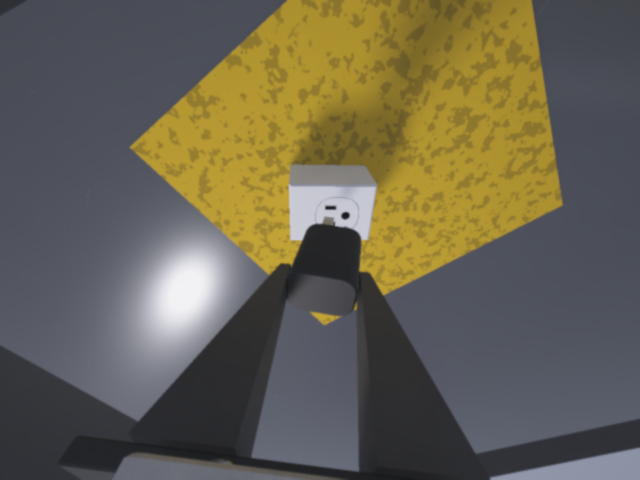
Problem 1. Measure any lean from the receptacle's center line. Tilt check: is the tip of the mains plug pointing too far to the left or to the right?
right
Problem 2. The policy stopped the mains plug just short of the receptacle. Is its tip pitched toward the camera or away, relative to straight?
Its tip is pitched away from the camera.
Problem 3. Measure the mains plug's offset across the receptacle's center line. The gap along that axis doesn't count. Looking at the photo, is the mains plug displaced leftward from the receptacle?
Yes
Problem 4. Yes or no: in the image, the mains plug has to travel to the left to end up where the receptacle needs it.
No
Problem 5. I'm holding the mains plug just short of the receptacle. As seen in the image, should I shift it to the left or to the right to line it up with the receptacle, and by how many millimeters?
To the right, 2.6 mm
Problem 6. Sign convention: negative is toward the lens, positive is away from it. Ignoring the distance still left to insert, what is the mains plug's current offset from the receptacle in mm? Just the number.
-3.1
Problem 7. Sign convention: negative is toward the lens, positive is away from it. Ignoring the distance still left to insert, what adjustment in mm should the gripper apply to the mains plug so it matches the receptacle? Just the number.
3.1
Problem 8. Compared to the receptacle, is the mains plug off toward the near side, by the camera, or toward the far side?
Toward the near side, 3.1 mm.
